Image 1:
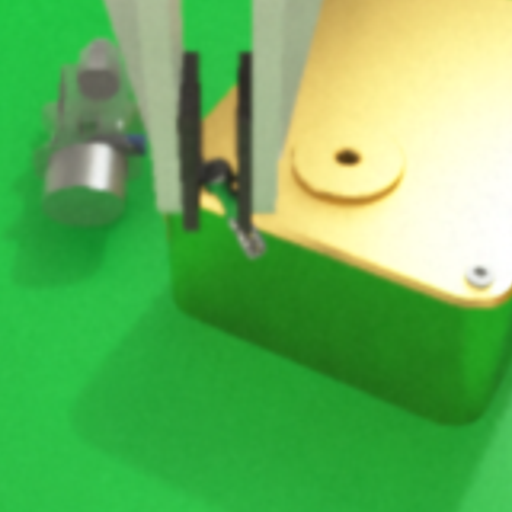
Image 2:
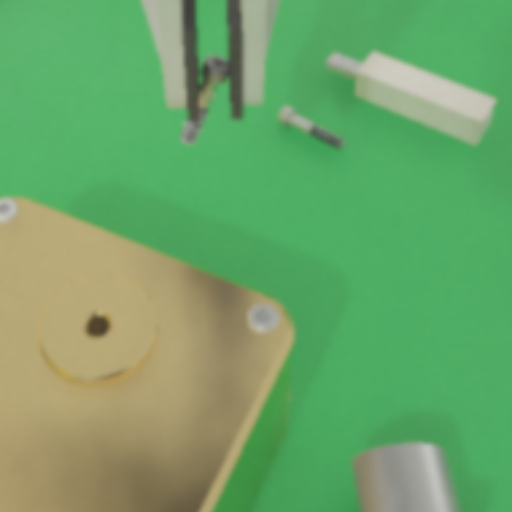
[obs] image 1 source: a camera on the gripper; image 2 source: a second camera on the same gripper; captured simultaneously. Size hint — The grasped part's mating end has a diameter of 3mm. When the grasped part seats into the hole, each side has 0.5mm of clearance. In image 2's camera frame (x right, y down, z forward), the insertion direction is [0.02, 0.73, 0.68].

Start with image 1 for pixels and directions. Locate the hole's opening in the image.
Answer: (348, 157)

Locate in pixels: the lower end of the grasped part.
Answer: (256, 249)

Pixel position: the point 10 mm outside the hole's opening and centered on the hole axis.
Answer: (351, 110)

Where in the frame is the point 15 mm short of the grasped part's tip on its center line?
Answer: (219, 180)

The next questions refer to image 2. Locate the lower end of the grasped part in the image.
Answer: (188, 138)

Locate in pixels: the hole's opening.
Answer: (97, 324)

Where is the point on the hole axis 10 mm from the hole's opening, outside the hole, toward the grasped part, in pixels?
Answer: (90, 288)

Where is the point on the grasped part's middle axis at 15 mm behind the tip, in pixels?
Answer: (214, 73)

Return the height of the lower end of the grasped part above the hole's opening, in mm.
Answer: 10 mm

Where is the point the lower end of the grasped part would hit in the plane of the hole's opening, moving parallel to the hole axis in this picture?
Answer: (190, 175)

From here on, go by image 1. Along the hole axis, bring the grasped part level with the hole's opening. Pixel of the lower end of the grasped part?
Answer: (256, 294)

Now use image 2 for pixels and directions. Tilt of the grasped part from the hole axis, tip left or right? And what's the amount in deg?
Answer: left, 19 degrees

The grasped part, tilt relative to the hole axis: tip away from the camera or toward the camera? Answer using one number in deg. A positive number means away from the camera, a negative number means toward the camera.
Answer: -2

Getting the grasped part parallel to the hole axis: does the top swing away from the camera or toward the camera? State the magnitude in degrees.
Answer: toward, 2 degrees

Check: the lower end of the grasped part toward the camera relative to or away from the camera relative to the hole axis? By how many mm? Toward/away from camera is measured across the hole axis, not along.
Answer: away, 28 mm

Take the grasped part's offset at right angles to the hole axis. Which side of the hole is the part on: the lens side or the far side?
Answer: the far side
